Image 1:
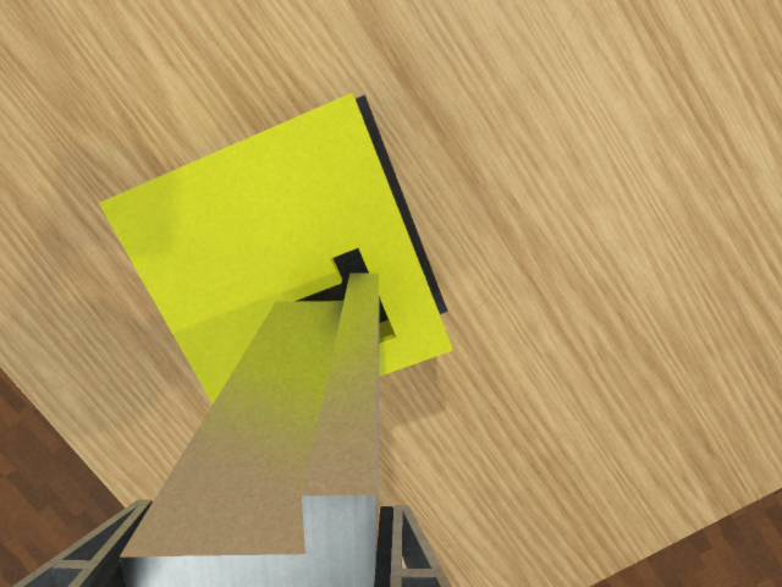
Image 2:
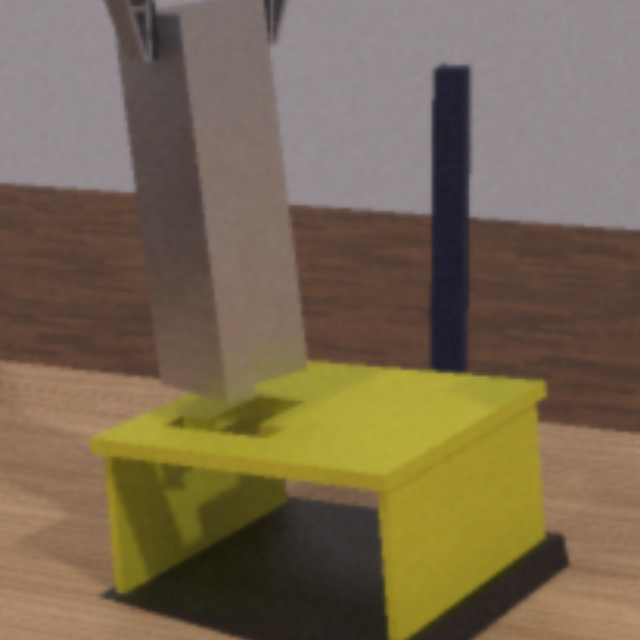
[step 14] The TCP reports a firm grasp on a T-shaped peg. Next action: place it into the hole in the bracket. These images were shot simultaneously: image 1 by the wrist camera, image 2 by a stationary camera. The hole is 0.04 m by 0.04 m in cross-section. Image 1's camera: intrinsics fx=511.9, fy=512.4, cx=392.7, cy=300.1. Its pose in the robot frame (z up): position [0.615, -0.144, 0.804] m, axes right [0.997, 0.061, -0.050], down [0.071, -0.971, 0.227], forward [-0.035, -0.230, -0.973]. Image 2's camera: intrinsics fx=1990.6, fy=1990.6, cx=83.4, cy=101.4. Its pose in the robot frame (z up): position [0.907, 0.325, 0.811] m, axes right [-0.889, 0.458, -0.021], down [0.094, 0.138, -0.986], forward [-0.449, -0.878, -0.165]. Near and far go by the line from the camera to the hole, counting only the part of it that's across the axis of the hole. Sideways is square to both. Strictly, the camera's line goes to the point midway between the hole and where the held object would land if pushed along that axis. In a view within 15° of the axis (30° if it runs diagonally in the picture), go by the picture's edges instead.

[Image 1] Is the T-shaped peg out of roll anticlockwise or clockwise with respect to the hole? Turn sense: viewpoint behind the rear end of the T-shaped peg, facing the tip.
Clockwise
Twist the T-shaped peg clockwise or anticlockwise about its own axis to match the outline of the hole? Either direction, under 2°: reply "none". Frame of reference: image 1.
Anticlockwise
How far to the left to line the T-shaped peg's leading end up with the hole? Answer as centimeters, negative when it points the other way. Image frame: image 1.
0.04
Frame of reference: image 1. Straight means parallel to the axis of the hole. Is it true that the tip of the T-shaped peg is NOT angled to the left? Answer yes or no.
no
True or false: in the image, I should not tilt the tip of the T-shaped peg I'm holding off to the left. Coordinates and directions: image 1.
True
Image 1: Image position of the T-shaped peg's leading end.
(328, 322)
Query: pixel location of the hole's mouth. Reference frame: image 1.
(332, 311)
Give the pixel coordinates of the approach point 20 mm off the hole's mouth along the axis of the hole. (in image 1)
(324, 329)
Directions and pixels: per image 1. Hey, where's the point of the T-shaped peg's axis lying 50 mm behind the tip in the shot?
(311, 384)
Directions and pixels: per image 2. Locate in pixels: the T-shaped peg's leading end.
(243, 378)
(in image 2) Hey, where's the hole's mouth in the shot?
(248, 414)
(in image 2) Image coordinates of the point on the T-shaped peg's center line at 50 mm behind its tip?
(224, 226)
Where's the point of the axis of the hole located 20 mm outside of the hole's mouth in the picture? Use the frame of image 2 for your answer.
(242, 353)
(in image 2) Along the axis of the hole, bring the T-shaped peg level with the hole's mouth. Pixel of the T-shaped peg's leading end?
(246, 414)
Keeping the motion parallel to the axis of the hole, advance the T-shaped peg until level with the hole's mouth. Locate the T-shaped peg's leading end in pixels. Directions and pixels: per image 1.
(332, 312)
